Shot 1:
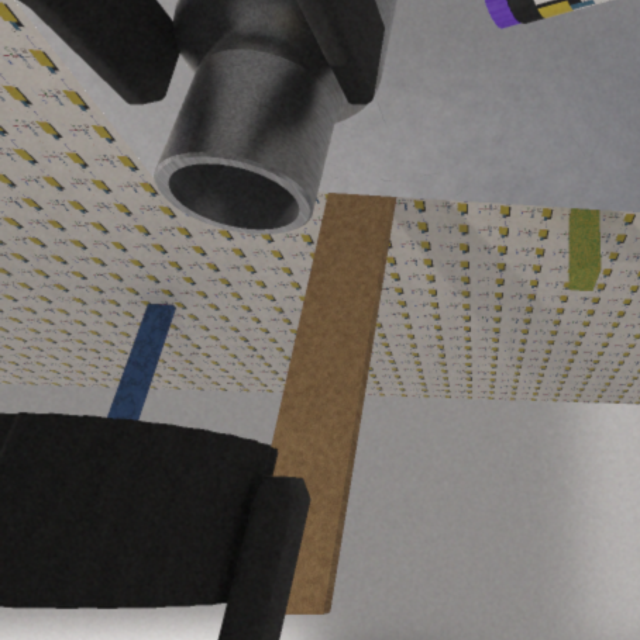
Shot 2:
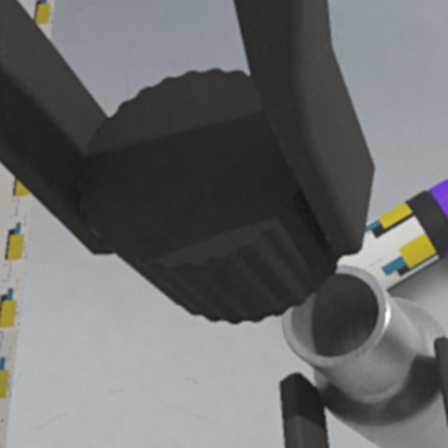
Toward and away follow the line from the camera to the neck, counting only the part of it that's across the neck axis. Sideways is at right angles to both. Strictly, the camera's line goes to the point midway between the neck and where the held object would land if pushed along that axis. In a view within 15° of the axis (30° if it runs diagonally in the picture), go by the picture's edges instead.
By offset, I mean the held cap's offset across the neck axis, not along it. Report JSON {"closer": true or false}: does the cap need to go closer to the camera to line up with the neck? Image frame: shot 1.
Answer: {"closer": false}
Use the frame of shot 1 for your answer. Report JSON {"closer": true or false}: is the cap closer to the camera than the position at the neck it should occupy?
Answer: {"closer": true}
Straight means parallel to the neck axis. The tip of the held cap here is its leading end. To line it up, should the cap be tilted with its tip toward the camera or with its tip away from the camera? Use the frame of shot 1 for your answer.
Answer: Tilt it 4° with its tip away from the camera.
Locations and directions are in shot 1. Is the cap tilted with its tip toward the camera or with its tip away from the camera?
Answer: It's tilted 4° with its tip toward the camera.
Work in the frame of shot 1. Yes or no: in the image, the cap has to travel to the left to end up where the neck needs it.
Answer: No
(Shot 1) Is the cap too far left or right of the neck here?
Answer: left
